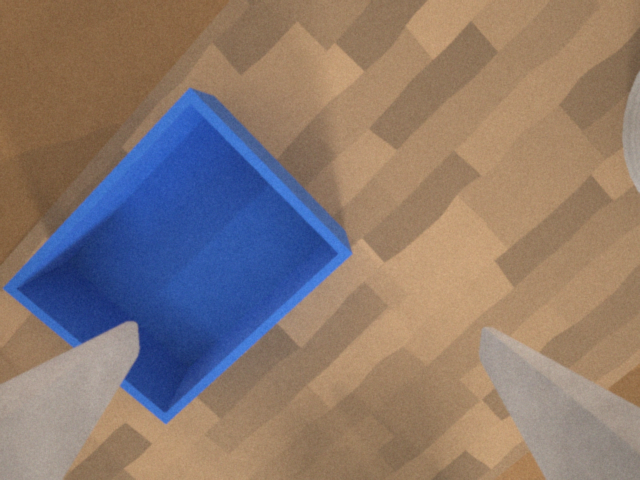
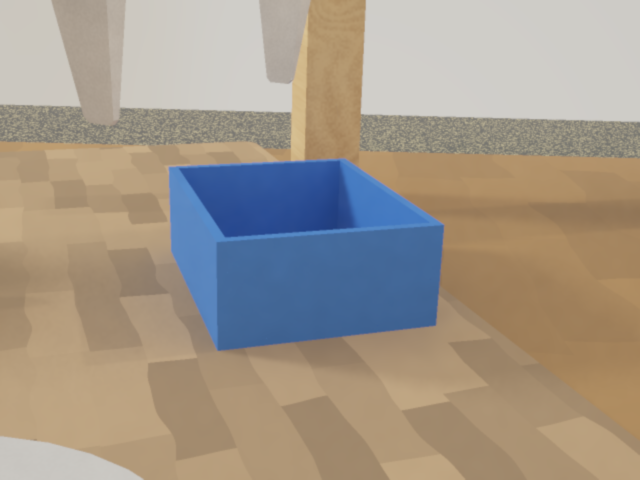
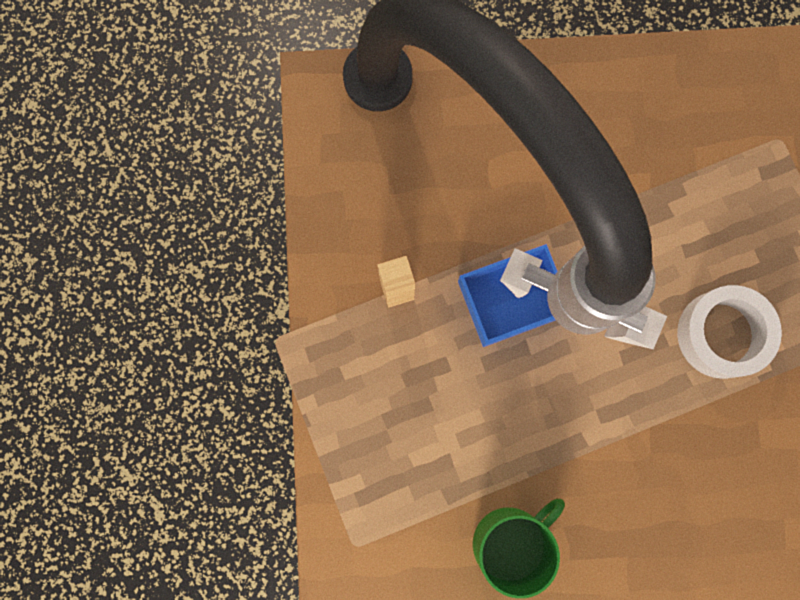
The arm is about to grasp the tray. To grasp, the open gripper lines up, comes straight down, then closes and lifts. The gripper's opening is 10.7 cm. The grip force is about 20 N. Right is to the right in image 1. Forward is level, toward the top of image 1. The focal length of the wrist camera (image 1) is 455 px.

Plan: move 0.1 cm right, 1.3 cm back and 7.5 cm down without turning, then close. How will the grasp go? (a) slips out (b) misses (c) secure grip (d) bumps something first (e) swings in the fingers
c

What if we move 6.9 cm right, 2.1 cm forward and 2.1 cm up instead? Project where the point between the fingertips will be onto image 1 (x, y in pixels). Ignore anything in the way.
[575, 301]

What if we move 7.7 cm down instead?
[311, 266]
